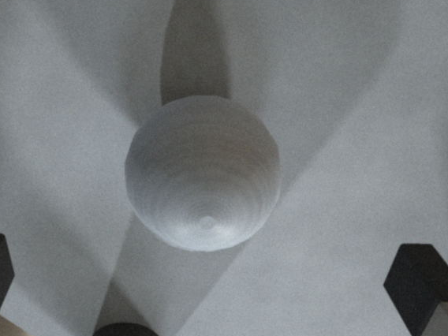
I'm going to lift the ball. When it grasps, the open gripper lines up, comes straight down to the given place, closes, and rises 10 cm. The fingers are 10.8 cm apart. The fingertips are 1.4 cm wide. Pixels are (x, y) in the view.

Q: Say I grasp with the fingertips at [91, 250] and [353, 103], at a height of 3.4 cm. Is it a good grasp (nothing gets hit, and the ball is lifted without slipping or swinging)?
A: Yes
